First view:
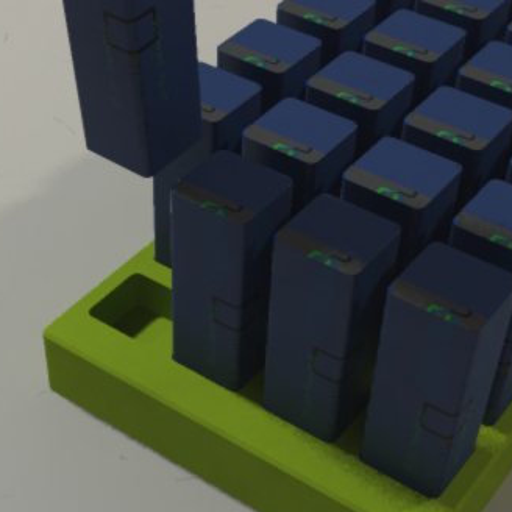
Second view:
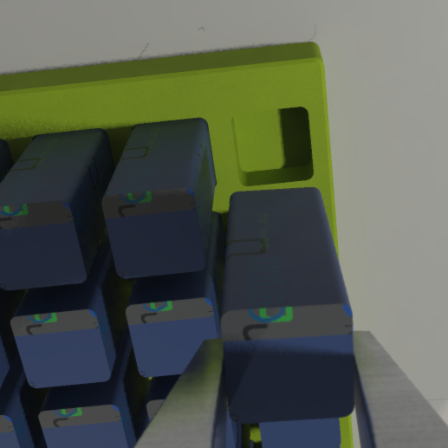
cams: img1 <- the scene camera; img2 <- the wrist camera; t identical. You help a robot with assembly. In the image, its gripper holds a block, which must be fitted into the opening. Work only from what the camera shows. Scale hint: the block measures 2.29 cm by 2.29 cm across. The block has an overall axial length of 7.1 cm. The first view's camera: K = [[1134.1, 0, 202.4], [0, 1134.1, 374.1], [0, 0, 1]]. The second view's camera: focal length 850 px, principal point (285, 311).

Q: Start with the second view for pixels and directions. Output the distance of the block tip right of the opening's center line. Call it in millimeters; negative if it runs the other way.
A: 0.1
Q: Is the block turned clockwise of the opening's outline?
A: Yes.
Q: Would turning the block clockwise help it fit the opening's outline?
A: No.
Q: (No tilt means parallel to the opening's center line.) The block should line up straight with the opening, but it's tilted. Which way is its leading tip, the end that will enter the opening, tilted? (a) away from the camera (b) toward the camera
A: a
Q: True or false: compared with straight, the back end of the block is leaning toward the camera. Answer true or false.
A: true
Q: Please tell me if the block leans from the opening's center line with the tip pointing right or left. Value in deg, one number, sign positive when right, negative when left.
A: -1
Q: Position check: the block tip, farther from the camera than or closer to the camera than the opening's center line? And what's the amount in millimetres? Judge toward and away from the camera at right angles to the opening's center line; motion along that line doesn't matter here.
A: 3.8 mm farther
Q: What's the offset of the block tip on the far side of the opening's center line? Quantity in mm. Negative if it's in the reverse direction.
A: 3.8
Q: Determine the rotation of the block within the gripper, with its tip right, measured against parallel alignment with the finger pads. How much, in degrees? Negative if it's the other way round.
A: -1
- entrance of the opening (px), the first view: (141, 307)
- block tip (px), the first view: (144, 140)
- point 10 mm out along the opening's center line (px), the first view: (140, 281)
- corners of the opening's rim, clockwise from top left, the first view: (84, 312), (135, 271), (197, 302), (148, 347)
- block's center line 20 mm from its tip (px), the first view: (137, 74)
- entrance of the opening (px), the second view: (273, 147)
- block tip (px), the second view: (277, 232)
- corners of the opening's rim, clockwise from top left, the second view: (230, 114), (307, 105), (314, 179), (240, 187)
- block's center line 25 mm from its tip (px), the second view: (280, 269)
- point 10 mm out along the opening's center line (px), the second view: (273, 158)
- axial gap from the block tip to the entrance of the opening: 55.8 mm
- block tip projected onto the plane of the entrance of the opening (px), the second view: (274, 159)
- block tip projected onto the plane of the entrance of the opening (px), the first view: (150, 300)
